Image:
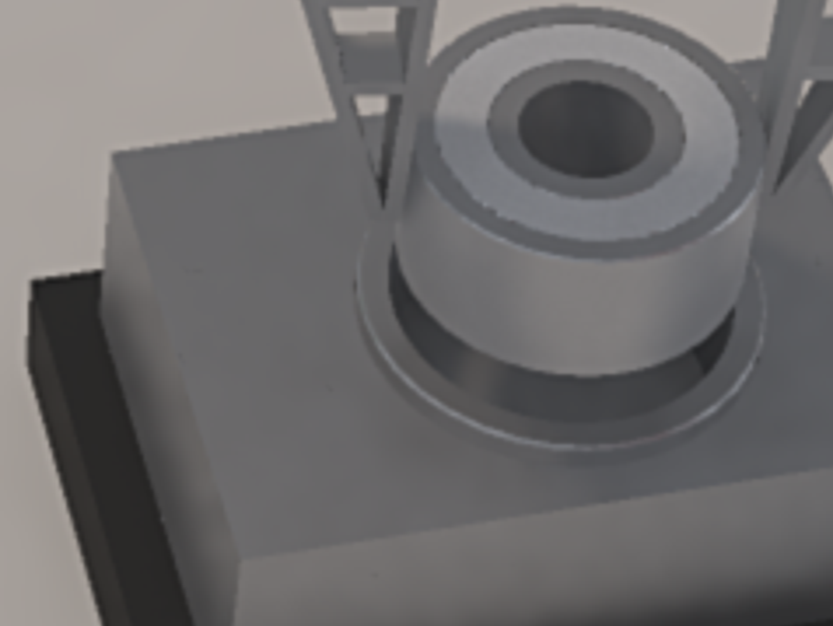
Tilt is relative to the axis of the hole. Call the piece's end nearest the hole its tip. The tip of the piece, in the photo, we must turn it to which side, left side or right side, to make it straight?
left
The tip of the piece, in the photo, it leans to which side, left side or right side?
right
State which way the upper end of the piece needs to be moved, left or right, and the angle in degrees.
Right, 2 degrees
